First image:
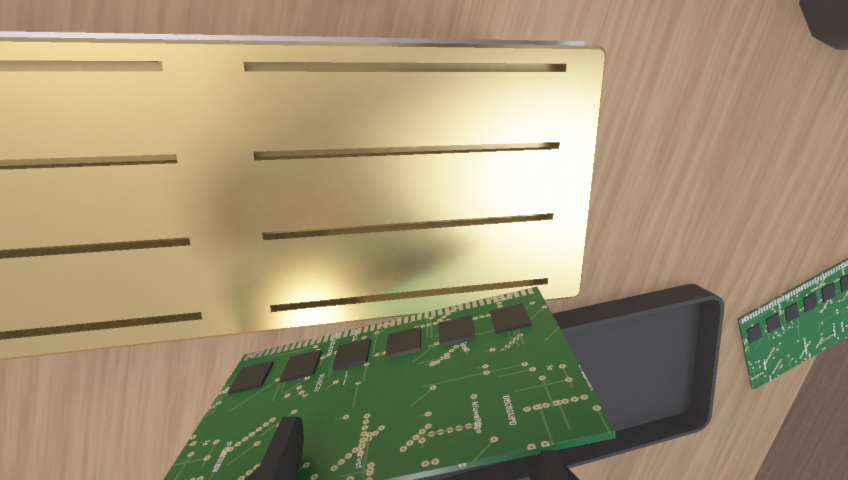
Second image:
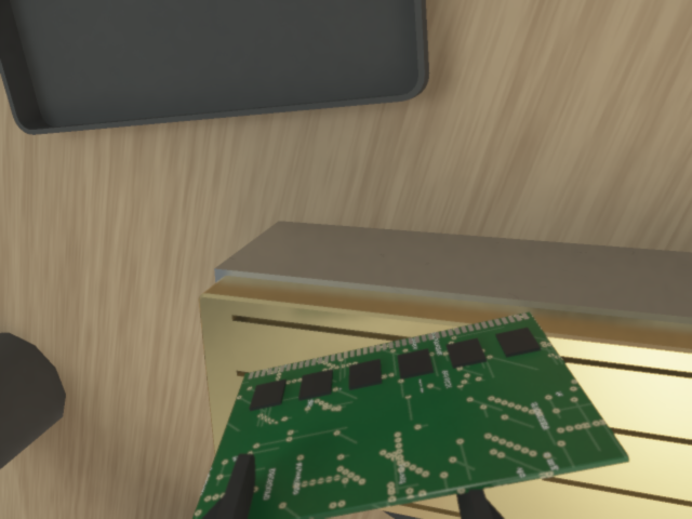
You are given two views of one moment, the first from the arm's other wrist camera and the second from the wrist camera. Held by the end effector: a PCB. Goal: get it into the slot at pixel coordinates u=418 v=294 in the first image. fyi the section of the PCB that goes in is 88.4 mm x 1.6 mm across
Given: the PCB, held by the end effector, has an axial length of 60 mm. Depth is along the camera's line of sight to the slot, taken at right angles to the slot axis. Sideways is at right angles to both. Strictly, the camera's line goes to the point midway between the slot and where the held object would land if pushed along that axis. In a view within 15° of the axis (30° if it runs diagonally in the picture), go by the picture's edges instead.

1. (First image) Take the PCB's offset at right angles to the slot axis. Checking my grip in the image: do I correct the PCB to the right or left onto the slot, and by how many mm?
Right, 11.9 mm

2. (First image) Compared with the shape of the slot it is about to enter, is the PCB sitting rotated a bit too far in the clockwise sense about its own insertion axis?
No

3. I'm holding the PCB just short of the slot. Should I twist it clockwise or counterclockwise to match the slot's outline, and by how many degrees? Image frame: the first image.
Clockwise, 14 degrees.

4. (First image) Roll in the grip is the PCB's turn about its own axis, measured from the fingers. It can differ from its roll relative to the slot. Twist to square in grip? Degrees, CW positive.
+14°

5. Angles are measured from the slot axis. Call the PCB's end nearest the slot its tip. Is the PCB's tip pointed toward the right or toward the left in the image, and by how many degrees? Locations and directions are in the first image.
Toward the right, 13°

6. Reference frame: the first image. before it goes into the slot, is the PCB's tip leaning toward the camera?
no

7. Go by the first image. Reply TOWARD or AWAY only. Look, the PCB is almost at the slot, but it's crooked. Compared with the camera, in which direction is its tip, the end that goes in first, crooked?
AWAY

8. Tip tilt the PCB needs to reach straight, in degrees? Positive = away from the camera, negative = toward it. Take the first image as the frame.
-5°
